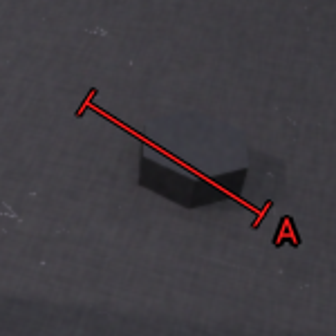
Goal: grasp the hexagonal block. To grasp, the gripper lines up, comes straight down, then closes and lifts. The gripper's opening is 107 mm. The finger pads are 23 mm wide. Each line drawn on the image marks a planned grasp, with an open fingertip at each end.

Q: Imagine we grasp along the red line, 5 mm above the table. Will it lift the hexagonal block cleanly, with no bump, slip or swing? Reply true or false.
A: true
